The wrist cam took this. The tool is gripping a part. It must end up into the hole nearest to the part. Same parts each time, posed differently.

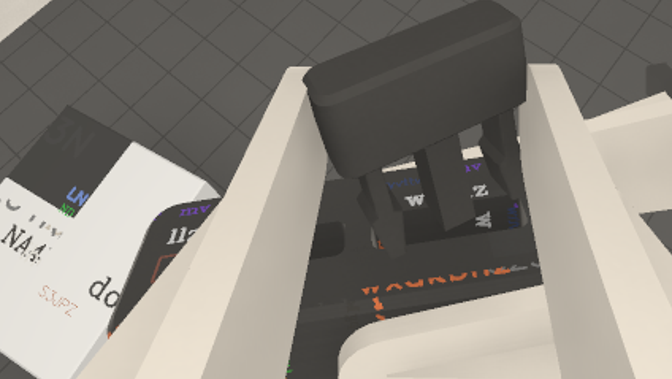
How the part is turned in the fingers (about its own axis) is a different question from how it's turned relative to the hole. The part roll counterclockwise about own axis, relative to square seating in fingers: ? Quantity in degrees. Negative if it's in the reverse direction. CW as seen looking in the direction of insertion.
25
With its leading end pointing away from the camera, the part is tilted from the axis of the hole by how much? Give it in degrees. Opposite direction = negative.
3
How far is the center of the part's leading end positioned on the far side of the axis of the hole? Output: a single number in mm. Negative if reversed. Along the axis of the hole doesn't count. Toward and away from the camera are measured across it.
-11.1
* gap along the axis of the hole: 12.0 mm

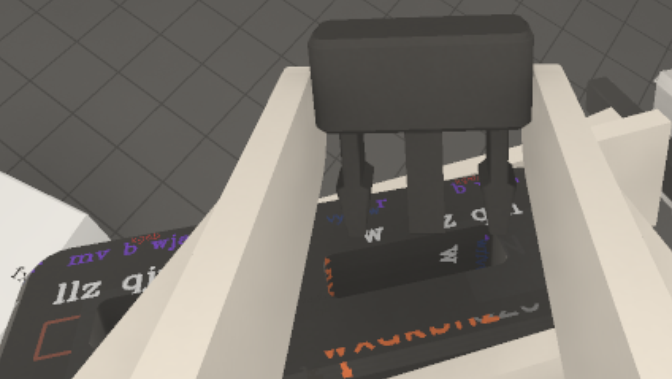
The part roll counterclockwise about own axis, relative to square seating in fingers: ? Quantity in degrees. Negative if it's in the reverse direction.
0
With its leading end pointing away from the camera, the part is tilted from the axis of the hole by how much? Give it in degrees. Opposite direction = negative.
-7
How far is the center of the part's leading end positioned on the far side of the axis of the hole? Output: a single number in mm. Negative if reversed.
2.4
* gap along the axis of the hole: 5.8 mm

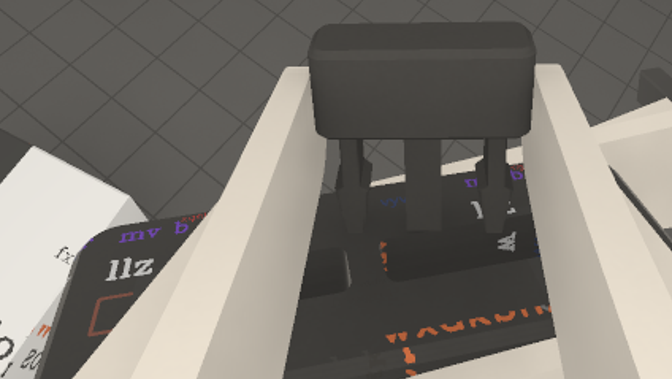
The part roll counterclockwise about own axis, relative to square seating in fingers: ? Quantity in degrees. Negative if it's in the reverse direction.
0
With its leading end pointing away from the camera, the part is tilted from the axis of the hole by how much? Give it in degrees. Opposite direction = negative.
0
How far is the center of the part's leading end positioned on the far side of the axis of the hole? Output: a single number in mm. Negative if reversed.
5.6
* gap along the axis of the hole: 0.5 mm

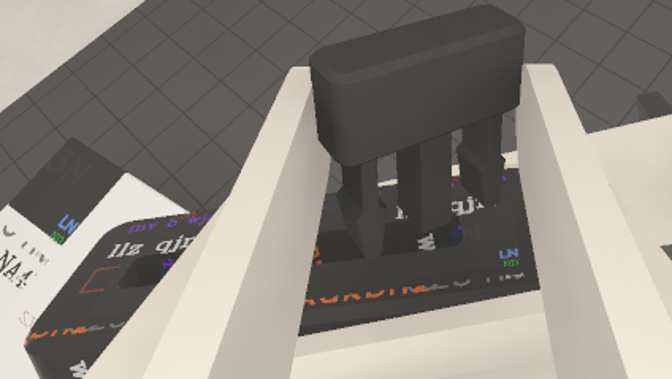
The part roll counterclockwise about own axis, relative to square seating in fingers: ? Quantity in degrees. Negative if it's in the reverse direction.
32
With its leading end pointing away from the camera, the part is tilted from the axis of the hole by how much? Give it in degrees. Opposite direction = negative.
8
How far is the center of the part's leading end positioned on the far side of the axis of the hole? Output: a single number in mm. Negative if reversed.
-7.7
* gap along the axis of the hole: 7.8 mm

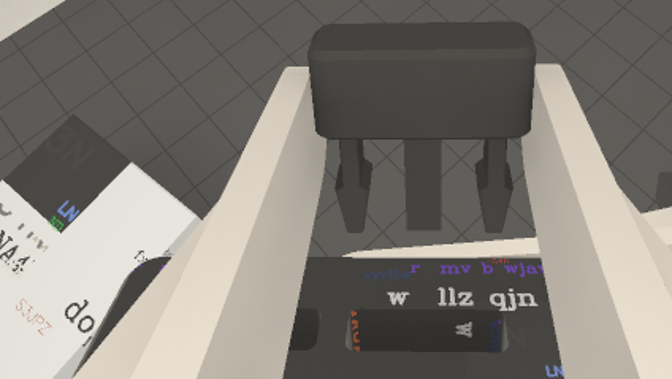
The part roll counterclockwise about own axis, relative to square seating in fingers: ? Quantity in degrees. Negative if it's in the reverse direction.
0
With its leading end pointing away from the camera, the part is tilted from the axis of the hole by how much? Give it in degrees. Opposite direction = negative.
0
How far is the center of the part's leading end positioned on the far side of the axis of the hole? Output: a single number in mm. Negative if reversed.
0.0
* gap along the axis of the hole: 26.7 mm

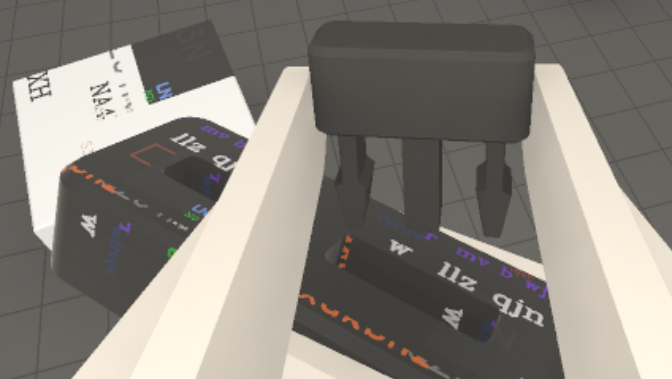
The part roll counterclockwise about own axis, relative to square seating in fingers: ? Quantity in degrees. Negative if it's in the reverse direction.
-5
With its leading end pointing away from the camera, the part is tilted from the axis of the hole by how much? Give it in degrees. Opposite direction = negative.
12
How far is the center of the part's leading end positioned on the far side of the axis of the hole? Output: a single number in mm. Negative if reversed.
5.1
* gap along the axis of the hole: 9.4 mm

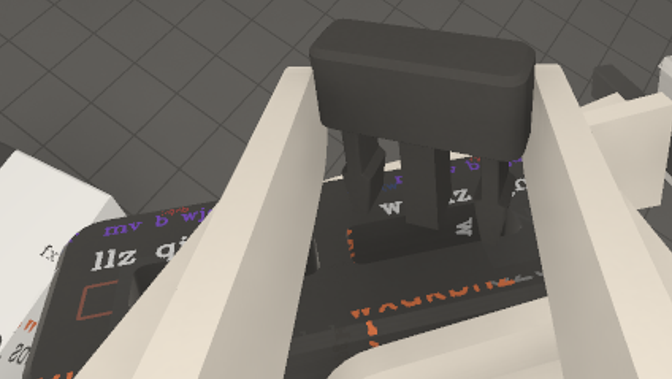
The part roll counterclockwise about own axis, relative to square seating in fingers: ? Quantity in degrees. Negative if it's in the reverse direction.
-18
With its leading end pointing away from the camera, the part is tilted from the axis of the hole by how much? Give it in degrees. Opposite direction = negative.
6
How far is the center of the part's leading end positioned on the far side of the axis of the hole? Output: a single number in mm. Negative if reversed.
-0.2
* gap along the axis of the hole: 4.2 mm

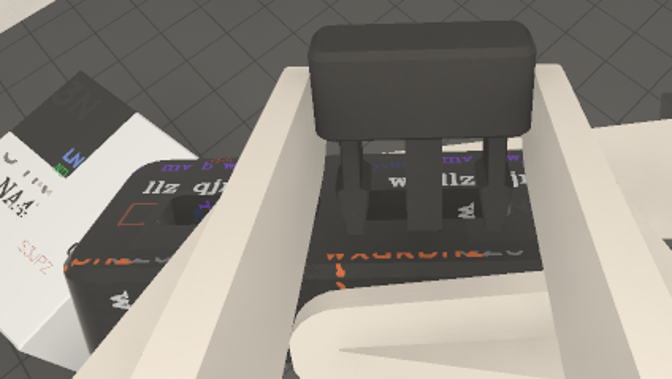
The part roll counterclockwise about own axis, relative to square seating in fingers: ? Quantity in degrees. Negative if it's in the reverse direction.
2
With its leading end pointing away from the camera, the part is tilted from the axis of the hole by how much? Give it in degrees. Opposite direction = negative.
5
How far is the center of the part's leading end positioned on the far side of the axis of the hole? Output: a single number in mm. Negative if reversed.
-10.1
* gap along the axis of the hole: 4.7 mm
